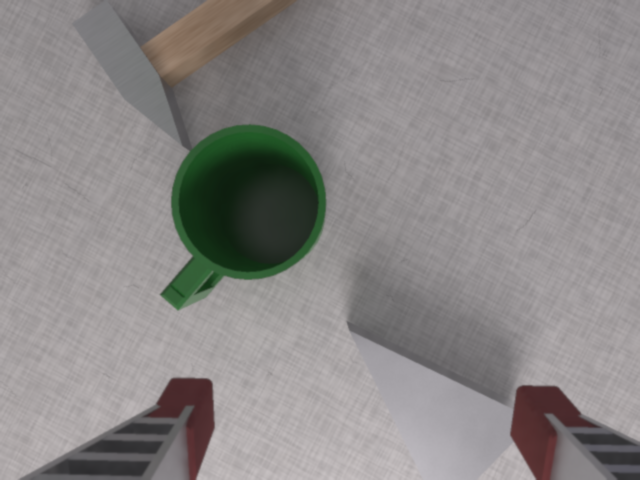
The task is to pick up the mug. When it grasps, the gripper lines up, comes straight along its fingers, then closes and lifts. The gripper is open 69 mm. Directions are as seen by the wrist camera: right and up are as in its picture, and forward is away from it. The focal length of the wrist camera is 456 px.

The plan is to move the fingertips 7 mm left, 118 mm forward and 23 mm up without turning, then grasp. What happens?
A finger hits the mug on the way in.
